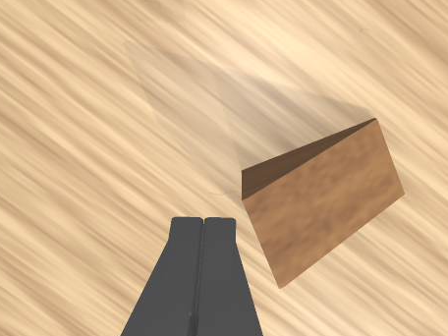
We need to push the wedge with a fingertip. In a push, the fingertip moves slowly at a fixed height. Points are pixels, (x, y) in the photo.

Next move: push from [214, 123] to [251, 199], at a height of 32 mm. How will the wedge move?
It slides, and turns counterclockwise by about 20° (seen from above).
